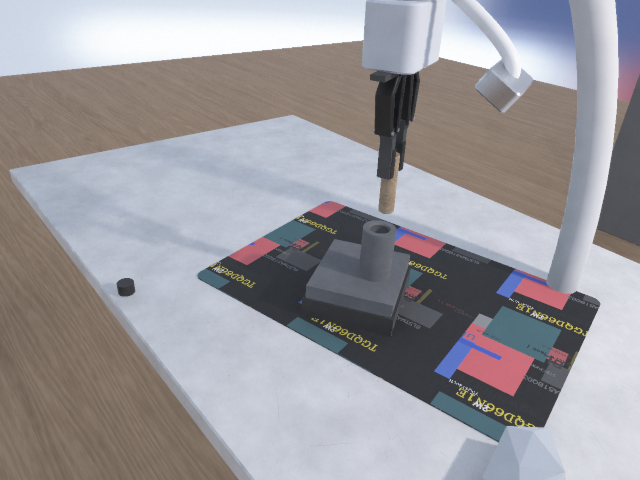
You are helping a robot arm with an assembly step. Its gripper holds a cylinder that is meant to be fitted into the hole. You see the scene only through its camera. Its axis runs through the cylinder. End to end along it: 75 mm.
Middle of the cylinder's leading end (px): (386, 210)
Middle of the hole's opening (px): (379, 228)
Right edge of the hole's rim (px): (389, 229)
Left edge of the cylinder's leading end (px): (379, 209)
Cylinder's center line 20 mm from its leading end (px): (387, 196)
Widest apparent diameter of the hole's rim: 19 px
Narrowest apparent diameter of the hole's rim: 9 px
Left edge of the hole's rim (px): (370, 227)
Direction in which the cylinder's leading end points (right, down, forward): [-0.01, 0.81, 0.58]
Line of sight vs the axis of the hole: 62°
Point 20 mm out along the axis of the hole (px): (381, 213)
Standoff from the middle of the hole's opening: 25.8 mm
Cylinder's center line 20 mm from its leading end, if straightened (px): (387, 195)
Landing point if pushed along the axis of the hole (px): (383, 229)
